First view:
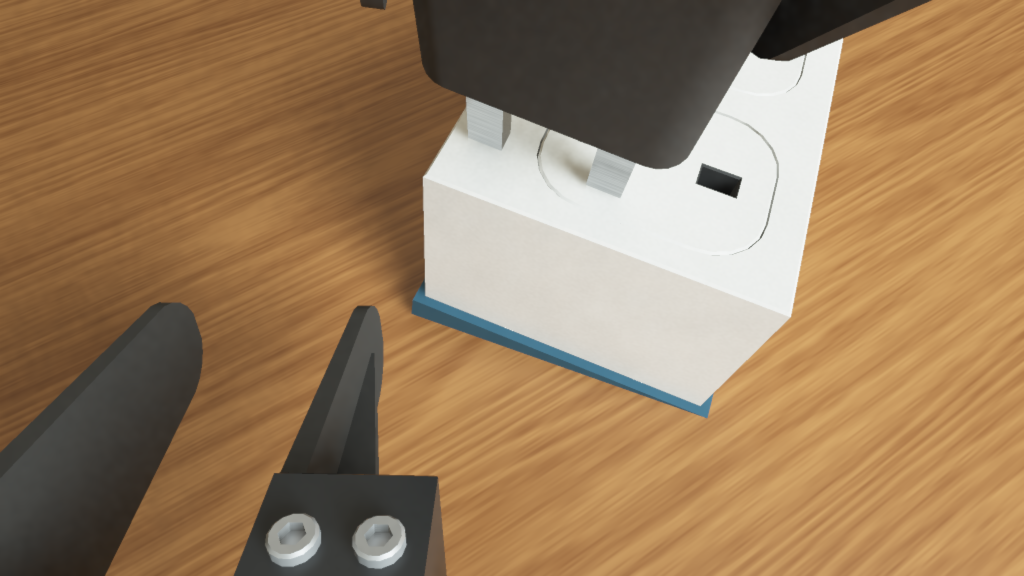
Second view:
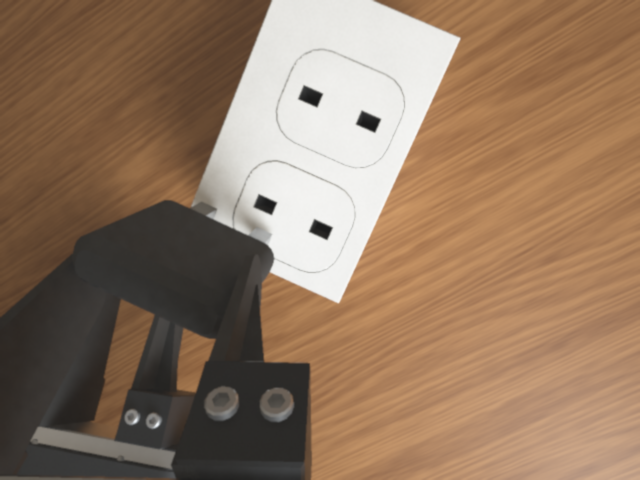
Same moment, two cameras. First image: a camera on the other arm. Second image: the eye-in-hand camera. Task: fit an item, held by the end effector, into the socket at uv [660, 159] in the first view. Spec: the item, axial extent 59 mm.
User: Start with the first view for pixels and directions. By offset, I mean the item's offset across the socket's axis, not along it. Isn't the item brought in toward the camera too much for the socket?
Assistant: Yes
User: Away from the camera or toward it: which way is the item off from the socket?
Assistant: toward
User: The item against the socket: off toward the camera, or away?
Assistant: toward the camera
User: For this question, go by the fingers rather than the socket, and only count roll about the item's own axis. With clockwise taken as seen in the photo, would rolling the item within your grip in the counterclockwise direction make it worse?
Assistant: No
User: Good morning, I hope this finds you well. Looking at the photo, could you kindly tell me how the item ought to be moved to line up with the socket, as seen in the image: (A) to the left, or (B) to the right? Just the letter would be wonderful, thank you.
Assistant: B
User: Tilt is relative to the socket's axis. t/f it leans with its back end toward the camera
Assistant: true
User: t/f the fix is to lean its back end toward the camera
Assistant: false
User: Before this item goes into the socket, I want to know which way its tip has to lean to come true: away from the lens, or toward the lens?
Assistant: Toward the lens
